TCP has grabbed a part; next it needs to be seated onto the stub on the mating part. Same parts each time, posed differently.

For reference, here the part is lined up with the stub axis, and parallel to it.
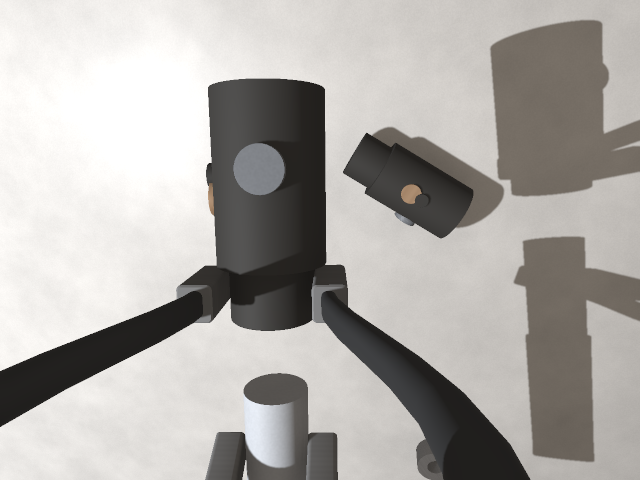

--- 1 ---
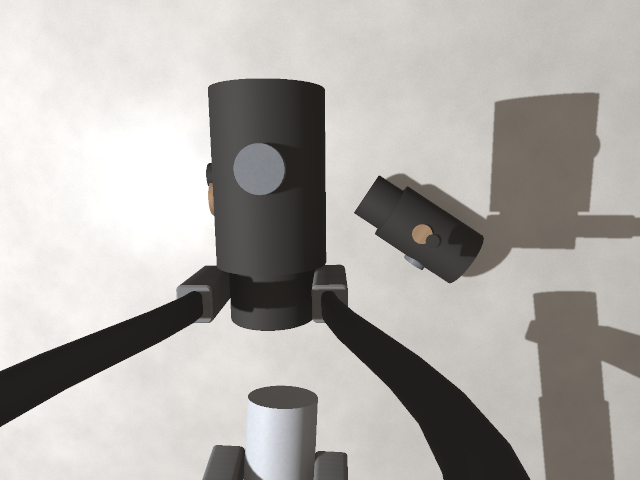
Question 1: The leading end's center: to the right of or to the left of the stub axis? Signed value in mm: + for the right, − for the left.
-4
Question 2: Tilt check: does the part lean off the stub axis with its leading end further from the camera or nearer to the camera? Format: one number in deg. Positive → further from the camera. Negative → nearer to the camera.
10.8
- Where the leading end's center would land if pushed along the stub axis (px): [270, 388]

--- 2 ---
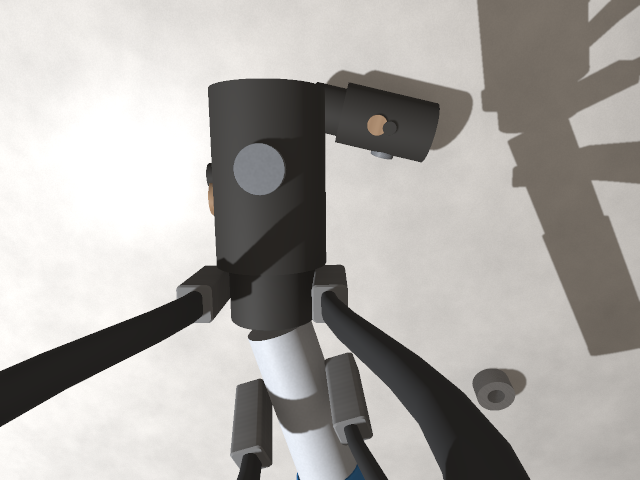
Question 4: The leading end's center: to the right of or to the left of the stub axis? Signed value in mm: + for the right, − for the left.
0
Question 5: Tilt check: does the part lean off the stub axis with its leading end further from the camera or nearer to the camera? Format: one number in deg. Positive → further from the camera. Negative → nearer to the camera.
4.2
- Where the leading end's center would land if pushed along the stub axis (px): [277, 327]
